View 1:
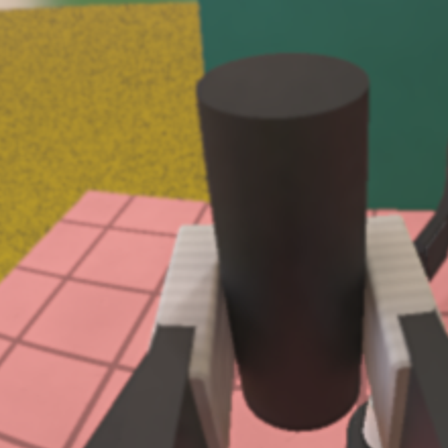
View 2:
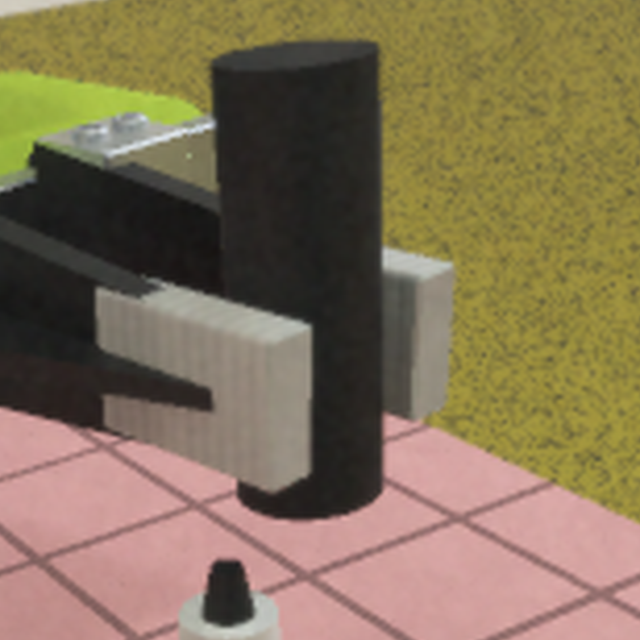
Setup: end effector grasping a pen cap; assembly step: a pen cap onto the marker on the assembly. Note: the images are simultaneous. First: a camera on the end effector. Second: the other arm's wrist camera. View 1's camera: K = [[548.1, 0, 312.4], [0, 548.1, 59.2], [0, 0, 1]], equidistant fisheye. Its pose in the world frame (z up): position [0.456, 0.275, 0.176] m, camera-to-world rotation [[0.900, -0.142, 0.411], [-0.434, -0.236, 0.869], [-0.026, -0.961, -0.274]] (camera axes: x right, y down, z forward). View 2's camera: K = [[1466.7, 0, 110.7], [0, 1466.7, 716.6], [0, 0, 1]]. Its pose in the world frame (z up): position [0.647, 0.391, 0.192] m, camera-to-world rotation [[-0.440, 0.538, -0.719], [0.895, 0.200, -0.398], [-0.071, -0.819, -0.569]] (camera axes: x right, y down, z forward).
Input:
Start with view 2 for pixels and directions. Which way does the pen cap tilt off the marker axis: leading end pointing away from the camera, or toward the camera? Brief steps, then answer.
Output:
Leading end at (309, 490)
50 mm back along its center line: (295, 89)
If it were straight, that would be at (312, 91)
The difference has a component of 4.4 px away from the camera
At about 1.98 px/mm, that's 4.4 / 1.98 = 2.2 mm
Its tail end leans asin(2.2 / 50) = 3° that way, so its leading end points toward the camera
Answer: Toward

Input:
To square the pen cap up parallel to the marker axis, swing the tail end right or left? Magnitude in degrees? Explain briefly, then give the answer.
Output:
Leading end at (309, 490)
50 mm back along its center line: (295, 89)
If it were straight, that would be at (312, 91)
The difference has a component of 16.7 px left
At about 8.83 px/mm, that's 16.7 / 8.83 = 1.9 mm
Its tail end leans asin(1.9 / 50) = 2° that way, so its leading end points right
Answer: Right, 2°

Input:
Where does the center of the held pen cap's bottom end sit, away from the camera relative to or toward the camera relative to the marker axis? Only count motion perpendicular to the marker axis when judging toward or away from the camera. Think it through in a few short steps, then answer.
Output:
View 2: leading end at (309, 490), marker at (226, 566)
View 1: leading end at (301, 385), marker at (407, 375)
Let g be the gap along the axis, d the offset away from view 2's camera, and s the offset to the right in view 2
s ≈ 10.8 mm
In view 2 it looks 9.6 mm out along the axis: 0.87 g + 0.49 d - 0.02 s = 9.6
In view 1 it looks -3.8 mm out along the axis: 0.66 g - 0.65 d + 0.38 s = -3.8
Solving: g = 2.8 mm, d = 15.0 mm
Answer: Away

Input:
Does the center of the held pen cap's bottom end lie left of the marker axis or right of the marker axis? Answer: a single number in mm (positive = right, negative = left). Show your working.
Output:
Leading end at (309, 490), marker at (226, 566)
Gap along the axis ≈ 2.8 mm
Pushed straight on, it lands at (309, 509)
Its miss has a component of 83.3 px right
Scale that way ≈ 7.72 px/mm
Offset = 83.3 / 7.72 = 10.8 mm
Answer: +10.8

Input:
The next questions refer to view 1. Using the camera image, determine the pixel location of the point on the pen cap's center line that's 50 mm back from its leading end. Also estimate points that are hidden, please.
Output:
(283, 111)

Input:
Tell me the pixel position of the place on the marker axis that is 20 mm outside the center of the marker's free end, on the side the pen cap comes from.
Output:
(417, 290)

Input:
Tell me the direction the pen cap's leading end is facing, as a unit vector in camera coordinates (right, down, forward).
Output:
[0.03, 0.94, 0.33]

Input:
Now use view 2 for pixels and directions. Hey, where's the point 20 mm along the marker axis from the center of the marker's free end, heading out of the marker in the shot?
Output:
(222, 418)

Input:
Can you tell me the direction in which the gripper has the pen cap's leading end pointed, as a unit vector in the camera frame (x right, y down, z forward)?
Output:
[0.10, 0.84, 0.53]

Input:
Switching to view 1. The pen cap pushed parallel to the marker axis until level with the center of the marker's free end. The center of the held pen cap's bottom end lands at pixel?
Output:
(301, 395)
